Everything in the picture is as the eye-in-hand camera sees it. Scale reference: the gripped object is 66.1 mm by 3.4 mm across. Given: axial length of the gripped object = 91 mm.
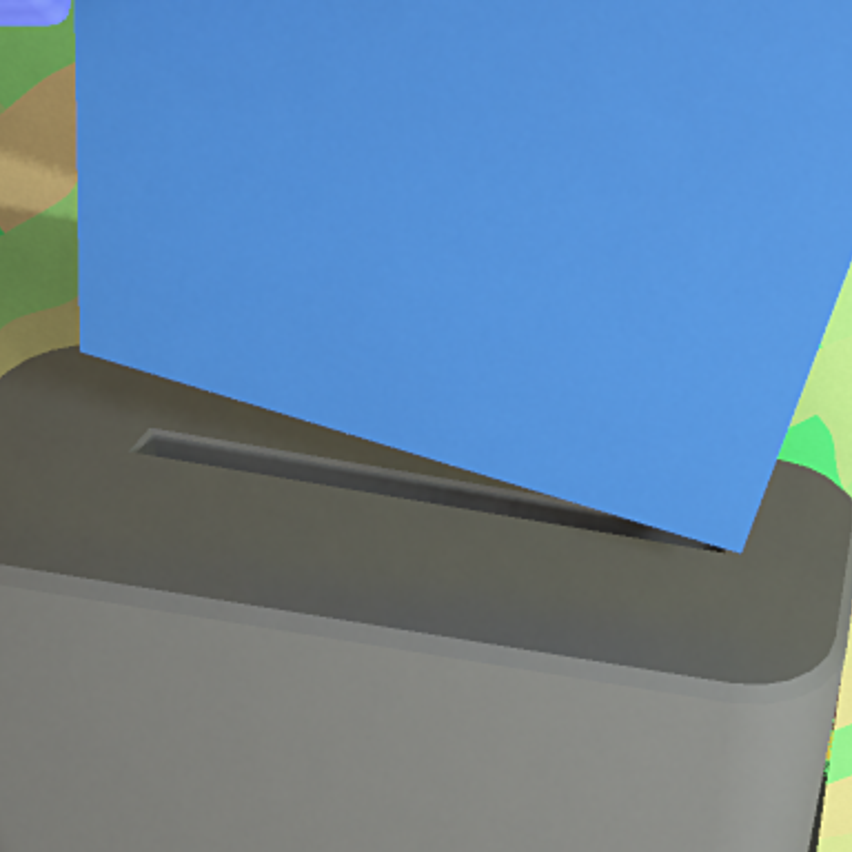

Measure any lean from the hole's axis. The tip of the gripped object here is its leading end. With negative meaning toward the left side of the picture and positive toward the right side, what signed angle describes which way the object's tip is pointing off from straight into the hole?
-9°

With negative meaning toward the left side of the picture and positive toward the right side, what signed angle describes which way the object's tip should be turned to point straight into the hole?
+9°

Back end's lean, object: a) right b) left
a

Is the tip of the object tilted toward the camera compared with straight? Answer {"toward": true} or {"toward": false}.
{"toward": false}

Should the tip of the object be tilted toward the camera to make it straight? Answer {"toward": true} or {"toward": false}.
{"toward": true}

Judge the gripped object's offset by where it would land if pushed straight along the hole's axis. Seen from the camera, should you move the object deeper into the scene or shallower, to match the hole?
Deeper

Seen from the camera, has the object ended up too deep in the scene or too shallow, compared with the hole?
Too shallow

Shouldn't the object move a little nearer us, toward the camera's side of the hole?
No
